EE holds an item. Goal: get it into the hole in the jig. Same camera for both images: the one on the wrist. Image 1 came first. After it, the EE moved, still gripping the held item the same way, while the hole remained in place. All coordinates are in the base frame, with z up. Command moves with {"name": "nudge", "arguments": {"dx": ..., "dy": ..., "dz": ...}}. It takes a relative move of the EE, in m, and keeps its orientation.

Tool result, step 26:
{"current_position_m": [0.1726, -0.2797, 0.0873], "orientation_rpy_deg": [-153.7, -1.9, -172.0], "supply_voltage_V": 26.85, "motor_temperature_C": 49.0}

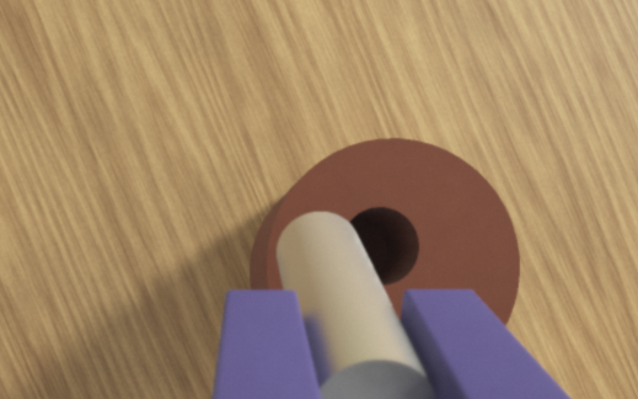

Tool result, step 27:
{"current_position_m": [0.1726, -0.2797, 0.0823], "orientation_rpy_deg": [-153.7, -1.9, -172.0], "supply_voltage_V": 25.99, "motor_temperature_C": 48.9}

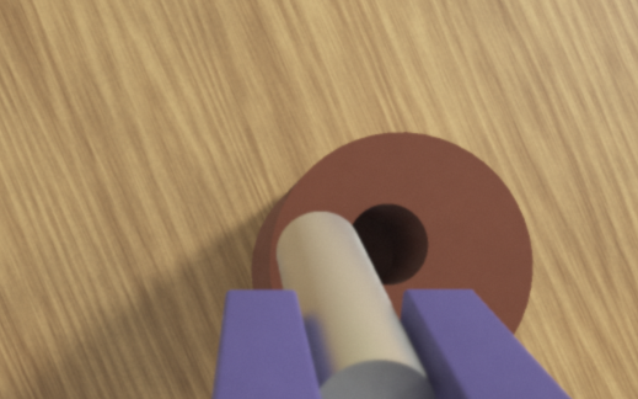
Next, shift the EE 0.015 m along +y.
{"name": "nudge", "arguments": {"dx": 0.0000, "dy": 0.0150, "dz": 0.0000}}
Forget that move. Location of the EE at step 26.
[0.1726, -0.2797, 0.0873]
